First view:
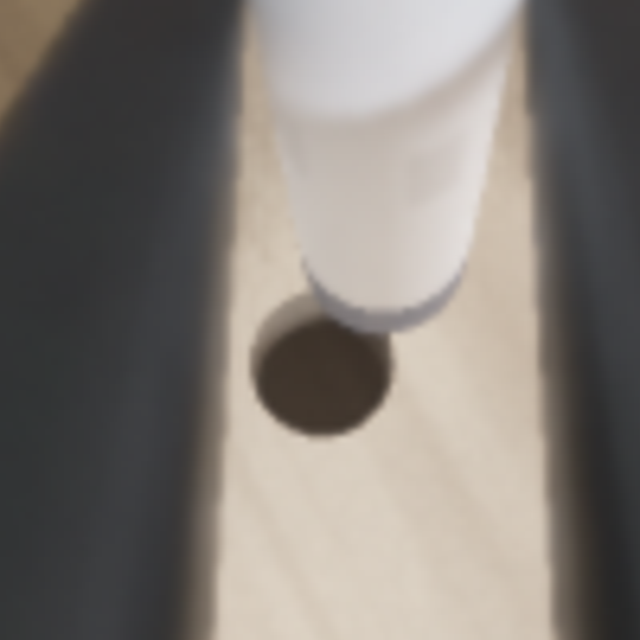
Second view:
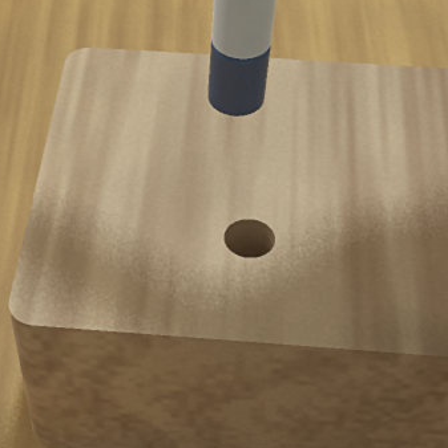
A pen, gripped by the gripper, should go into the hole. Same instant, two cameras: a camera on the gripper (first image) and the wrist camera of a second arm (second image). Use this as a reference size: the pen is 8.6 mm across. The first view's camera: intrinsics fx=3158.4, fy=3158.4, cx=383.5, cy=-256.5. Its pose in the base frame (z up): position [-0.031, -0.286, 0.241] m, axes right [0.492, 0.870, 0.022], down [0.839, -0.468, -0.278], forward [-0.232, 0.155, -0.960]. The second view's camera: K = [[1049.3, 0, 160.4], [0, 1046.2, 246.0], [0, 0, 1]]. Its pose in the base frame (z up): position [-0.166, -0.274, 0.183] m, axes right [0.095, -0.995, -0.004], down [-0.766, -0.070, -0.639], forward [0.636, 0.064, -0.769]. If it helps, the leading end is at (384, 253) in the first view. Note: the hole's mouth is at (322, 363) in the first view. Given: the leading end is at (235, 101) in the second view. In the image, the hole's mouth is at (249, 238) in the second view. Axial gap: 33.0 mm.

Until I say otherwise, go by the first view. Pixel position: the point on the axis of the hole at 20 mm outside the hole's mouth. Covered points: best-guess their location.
(323, 331)

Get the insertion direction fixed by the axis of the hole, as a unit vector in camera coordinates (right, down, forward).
[-0.02, 0.28, 0.96]

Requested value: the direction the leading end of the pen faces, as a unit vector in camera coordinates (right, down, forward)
[0.00, 0.28, 0.96]

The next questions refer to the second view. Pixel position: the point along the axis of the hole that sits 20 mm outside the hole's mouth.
(257, 158)

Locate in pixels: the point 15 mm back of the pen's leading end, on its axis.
(242, 23)

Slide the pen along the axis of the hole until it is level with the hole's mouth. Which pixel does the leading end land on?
(226, 240)

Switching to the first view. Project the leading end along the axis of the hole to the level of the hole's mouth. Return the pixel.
(372, 318)

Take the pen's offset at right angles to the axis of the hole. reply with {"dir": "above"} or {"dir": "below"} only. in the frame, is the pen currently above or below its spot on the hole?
{"dir": "above"}

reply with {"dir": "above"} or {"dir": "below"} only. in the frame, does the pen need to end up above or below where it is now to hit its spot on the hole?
{"dir": "below"}

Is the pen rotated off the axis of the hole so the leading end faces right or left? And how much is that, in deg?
right, 1°

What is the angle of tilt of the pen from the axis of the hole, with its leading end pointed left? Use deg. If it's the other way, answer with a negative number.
-1
